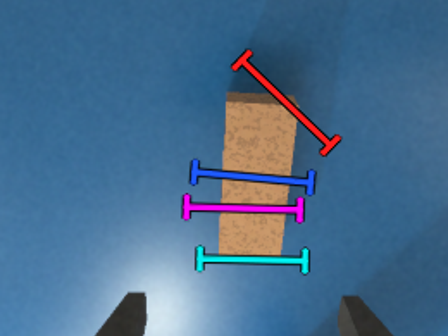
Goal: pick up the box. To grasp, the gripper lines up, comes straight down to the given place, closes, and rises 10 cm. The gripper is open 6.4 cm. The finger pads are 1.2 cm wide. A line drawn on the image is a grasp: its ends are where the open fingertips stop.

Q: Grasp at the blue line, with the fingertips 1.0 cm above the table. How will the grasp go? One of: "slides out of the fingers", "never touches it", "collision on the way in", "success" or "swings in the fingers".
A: success
